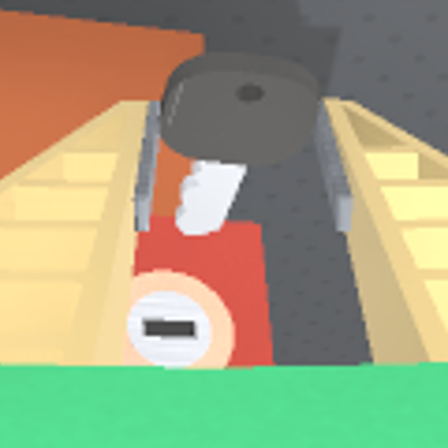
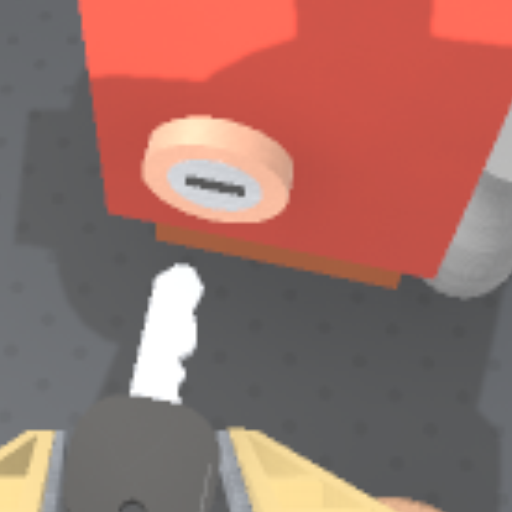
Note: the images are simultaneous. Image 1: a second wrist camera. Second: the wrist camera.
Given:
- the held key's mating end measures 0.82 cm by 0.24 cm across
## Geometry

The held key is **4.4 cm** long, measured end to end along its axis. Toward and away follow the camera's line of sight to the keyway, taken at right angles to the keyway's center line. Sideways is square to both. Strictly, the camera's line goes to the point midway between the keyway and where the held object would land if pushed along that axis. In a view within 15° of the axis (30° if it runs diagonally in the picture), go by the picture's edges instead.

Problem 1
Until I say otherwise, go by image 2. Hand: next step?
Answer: Turn the held key 3° counterclockwise, as seen from its rear end. Shift the held key 1.4 mm right and 15.7 mm closer to the camera. Then push it straight in.
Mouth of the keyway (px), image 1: (169,328)
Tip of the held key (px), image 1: (192,228)
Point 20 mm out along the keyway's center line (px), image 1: (198,272)
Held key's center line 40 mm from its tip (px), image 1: (249,83)
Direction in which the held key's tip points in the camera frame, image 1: [-0.21, 0.66, 0.72]
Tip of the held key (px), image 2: (184,268)
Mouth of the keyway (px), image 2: (214,185)
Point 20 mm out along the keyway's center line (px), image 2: (184,308)
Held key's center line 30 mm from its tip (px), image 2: (146,450)
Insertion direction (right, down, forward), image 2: [0.24, -0.90, 0.35]
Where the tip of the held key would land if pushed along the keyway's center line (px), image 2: (194,230)
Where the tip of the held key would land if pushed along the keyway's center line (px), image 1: (183,249)
